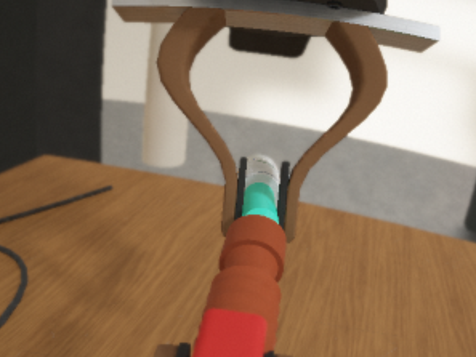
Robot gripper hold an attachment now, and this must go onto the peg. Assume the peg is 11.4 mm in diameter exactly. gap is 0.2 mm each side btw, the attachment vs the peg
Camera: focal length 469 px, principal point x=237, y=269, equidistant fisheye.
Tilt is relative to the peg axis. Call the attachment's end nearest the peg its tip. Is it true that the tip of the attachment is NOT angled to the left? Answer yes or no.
yes
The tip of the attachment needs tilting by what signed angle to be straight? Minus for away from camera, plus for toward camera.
-11.8°
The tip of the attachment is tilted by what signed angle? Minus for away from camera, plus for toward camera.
+11.8°
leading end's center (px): x=256, y=239
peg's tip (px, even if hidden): x=260, y=227
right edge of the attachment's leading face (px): x=286, y=241
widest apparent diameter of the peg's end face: 25 px
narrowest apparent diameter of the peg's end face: 23 px
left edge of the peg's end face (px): x=248, y=228
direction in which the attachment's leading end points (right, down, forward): [0.14, -0.59, 0.79]
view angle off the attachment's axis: 33.6°
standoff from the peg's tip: 13.7 mm
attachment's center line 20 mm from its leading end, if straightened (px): x=256, y=270
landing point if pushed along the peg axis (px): x=255, y=223
